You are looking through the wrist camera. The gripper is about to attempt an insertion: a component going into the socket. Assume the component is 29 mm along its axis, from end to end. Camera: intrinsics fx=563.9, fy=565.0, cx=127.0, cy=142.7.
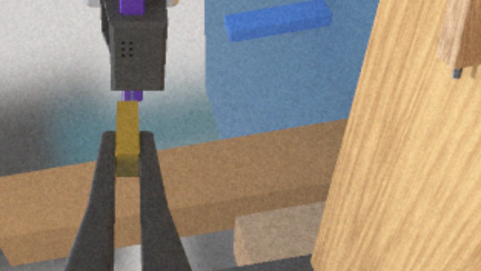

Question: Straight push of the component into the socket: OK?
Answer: No. Tilt the component's rear end 5 deg away from the viewer, pivoting on its leading end. Then slide it straight in.
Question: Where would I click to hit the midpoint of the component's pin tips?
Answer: (127, 98)
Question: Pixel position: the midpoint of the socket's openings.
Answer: (127, 49)
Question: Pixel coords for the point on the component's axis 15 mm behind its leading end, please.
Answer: (127, 130)
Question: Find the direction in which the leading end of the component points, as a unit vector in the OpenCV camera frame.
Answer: [0.00, -0.65, 0.76]
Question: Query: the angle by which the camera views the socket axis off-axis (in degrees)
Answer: 36 deg
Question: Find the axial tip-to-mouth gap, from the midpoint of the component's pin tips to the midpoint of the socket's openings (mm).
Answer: 23.9 mm
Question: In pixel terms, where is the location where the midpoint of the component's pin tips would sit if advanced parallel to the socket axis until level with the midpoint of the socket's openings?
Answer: (127, 49)
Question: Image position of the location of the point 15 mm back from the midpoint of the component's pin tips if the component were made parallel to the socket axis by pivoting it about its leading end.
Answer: (127, 134)
